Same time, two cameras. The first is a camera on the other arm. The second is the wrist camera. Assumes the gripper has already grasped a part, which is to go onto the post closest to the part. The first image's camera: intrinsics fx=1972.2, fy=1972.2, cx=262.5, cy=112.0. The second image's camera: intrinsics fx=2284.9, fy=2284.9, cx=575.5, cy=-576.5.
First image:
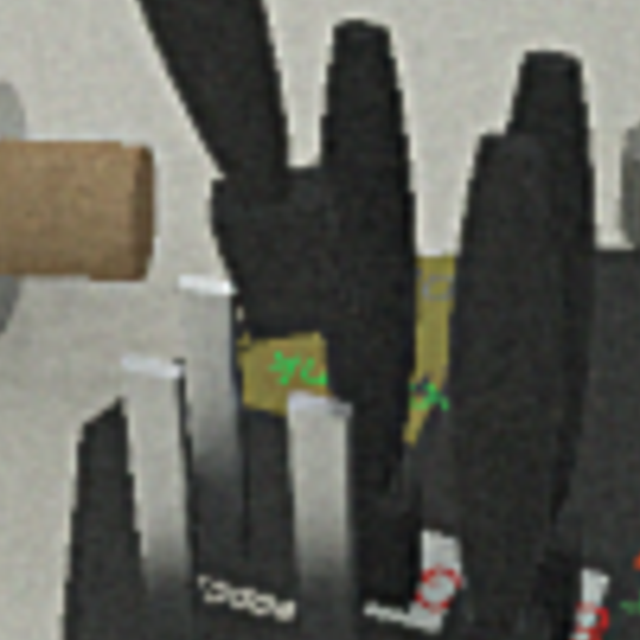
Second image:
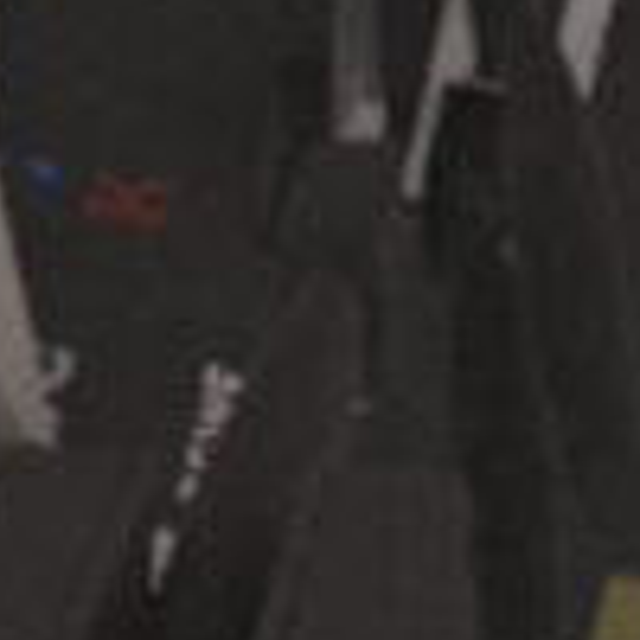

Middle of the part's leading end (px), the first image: [304, 314]
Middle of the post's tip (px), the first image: [320, 405]
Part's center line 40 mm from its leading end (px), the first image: [212, 35]
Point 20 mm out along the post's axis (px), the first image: [315, 267]
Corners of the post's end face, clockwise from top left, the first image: [294, 391], [356, 405], [348, 420], [285, 405]
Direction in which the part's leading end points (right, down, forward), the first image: [0.24, 0.75, 0.62]
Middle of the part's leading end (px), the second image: [363, 214]
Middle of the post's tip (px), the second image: [360, 145]
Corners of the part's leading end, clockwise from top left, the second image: [310, 140], [402, 133], [416, 288], [324, 295]
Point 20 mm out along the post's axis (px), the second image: [365, 280]
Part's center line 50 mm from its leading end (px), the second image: [256, 543]
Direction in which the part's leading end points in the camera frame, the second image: [0.03, -0.02, 1.00]
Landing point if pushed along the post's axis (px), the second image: [360, 129]
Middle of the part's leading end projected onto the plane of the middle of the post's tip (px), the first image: [308, 404]

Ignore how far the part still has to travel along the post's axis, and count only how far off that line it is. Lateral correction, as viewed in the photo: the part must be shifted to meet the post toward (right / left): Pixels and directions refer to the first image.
Right

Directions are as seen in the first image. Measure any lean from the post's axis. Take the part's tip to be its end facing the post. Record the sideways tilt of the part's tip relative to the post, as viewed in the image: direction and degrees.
Right, 11°

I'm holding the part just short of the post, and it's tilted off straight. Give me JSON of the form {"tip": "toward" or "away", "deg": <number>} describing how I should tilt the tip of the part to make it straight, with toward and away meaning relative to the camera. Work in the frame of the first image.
{"tip": "toward", "deg": 6}

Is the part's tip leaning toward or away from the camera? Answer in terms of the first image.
It's leaning away from the camera.

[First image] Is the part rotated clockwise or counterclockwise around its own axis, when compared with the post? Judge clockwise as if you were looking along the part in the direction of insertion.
Counterclockwise

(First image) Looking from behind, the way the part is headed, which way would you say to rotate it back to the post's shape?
Clockwise.

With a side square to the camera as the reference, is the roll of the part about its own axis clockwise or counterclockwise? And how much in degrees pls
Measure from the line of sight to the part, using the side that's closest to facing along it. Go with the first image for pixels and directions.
Clockwise, 14°

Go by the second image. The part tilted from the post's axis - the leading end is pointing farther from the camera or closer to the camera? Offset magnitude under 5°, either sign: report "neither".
Farther

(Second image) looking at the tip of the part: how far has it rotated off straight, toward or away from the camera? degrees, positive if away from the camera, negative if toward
+10°
